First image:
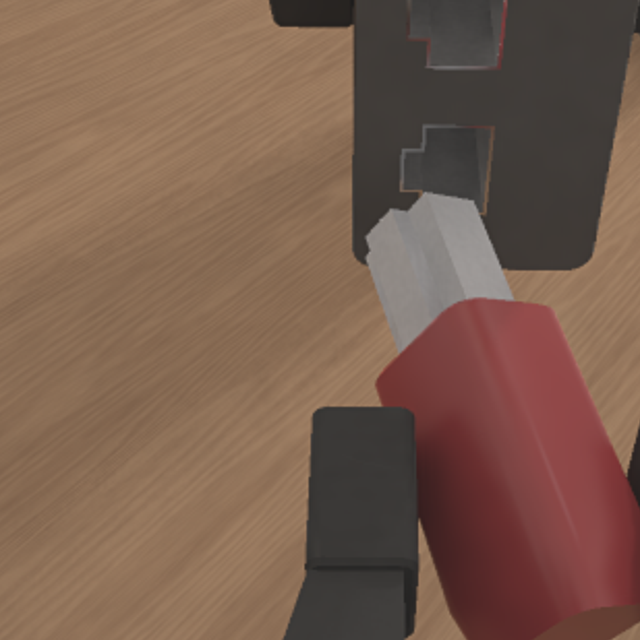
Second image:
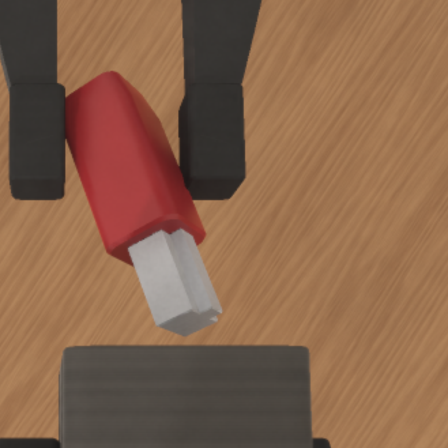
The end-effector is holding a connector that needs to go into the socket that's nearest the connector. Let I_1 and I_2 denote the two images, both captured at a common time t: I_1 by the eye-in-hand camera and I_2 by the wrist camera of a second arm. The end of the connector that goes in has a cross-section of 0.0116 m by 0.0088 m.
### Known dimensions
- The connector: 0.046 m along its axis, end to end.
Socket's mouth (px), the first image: [455, 171]
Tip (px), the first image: [418, 227]
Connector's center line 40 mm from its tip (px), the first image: [550, 576]
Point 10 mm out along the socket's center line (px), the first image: [459, 230]
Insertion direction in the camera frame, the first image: [0.00, -0.67, 0.74]
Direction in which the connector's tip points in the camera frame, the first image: [-0.28, -0.80, 0.53]
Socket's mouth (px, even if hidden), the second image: [164, 370]
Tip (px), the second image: [188, 324]
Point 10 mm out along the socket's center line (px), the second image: [163, 308]
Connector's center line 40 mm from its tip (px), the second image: [112, 127]
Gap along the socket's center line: 7.7 mm
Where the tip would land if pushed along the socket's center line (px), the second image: [189, 370]
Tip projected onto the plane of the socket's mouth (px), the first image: [416, 182]

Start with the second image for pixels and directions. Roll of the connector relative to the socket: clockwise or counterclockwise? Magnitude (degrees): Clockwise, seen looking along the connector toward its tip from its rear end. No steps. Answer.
Clockwise, 31 deg

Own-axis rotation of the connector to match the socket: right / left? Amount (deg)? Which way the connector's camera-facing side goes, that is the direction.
Right, 31 deg

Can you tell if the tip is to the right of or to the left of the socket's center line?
Right

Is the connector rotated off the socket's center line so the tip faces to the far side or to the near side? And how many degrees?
Near side, 11 deg

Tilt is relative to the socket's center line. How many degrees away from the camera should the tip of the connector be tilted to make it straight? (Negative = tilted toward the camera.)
11°

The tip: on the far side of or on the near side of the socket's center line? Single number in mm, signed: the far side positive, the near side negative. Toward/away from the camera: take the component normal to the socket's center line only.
2.3

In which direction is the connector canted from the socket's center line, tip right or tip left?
Right

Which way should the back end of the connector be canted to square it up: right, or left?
It should be canted right.
